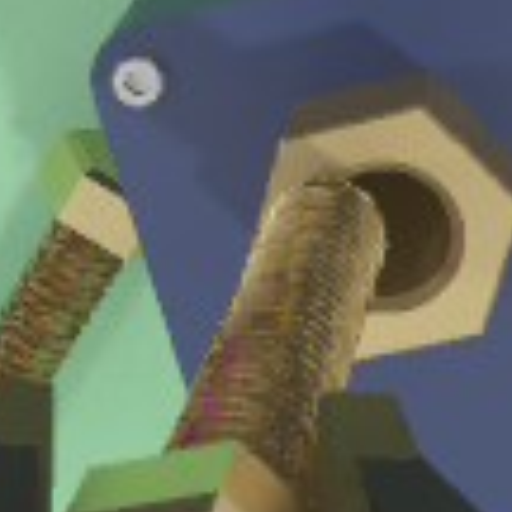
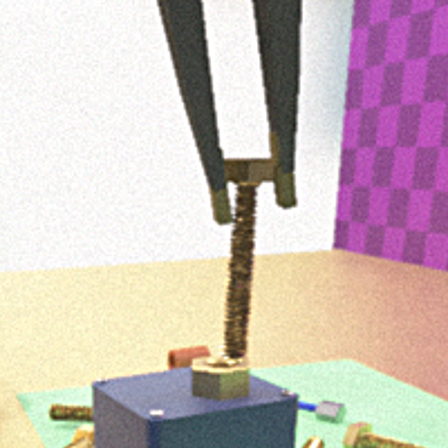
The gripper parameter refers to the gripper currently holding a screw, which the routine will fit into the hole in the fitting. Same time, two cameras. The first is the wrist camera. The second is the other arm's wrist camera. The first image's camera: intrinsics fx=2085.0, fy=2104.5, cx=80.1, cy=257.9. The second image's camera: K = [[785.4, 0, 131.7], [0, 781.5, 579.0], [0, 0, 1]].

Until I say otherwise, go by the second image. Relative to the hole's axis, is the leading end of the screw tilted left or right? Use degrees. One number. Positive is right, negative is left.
-2
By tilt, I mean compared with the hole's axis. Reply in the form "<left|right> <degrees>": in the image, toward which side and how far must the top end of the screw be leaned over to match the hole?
left 2
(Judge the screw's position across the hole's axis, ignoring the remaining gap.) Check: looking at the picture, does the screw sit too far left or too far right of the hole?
Too far right
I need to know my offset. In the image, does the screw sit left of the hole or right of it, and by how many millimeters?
Right of it, 5.3 mm
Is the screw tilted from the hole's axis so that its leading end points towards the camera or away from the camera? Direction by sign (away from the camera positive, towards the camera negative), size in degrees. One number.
-1
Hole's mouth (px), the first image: [382, 238]
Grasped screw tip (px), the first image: [327, 232]
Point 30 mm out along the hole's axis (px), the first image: [360, 363]
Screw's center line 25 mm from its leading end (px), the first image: [290, 334]
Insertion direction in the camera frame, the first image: [0.20, -0.36, 0.91]
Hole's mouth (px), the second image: [221, 362]
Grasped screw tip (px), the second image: [233, 358]
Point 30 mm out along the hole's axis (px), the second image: [223, 288]
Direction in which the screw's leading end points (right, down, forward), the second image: [-0.01, 0.88, 0.48]
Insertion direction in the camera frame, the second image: [0.03, 0.87, 0.48]
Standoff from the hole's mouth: 1.9 mm
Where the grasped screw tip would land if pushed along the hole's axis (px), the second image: [233, 362]
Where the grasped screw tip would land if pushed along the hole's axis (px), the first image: [329, 225]
